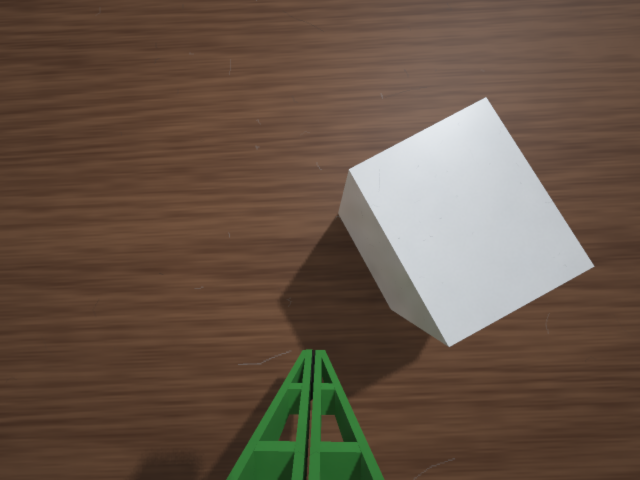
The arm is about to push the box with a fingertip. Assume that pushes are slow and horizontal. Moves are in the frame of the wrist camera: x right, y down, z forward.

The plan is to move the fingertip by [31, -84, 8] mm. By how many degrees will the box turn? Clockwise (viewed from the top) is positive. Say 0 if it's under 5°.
22

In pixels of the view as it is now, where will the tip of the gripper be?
[381, 167]

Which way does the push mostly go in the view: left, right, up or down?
up

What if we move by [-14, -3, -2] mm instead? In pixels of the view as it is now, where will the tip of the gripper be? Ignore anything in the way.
[281, 352]
